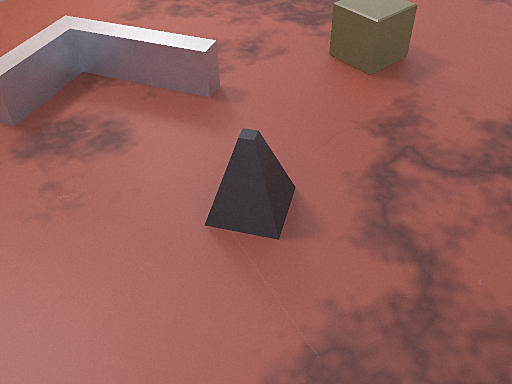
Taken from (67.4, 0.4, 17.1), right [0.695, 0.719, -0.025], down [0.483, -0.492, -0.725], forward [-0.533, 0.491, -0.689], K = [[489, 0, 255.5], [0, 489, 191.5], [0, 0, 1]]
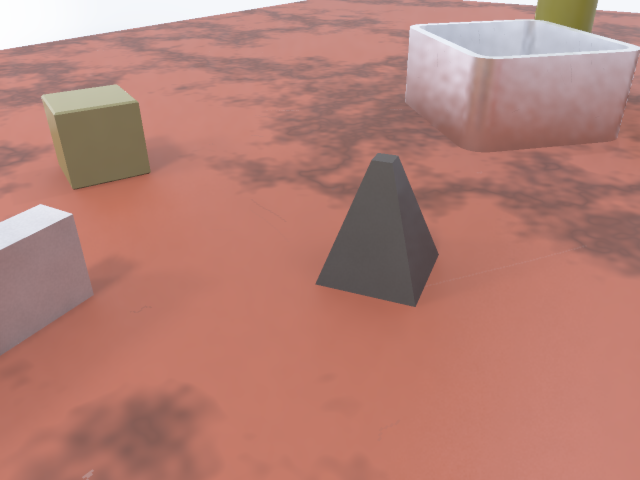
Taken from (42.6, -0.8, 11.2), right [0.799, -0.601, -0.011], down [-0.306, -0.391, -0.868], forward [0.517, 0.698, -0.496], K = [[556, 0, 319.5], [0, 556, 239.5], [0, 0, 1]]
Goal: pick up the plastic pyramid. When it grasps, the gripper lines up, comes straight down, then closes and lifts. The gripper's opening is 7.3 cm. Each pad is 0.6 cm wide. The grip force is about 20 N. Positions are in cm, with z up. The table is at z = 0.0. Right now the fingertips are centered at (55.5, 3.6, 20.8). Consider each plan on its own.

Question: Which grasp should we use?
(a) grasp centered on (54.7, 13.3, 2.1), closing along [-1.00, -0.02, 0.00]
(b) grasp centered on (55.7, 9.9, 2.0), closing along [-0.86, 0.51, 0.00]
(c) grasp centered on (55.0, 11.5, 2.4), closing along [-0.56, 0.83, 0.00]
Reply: (c)

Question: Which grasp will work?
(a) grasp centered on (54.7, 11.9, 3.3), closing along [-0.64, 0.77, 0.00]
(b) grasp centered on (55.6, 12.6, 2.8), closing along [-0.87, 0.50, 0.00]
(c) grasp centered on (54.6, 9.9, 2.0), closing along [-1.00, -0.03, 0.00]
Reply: (a)

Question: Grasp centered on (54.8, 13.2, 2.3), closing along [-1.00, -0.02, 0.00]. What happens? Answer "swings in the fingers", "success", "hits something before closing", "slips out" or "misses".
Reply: slips out

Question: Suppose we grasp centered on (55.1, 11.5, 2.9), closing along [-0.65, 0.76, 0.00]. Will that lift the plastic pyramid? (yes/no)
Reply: yes

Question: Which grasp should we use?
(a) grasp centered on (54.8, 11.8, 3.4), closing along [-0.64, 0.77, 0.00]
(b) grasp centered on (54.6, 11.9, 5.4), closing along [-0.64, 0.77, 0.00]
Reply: (a)
